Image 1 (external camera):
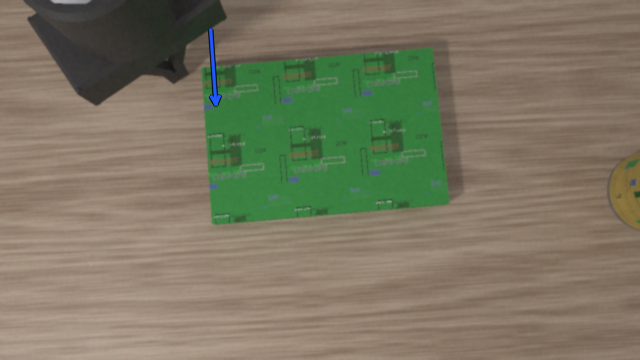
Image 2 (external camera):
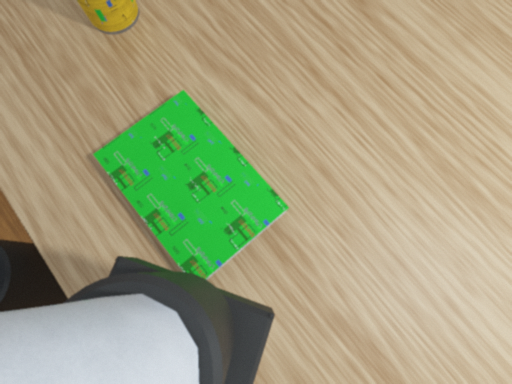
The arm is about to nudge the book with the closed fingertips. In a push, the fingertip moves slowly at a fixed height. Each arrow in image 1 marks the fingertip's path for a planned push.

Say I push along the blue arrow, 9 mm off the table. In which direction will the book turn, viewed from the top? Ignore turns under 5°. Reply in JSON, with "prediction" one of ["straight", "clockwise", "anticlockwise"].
{"prediction": "anticlockwise"}
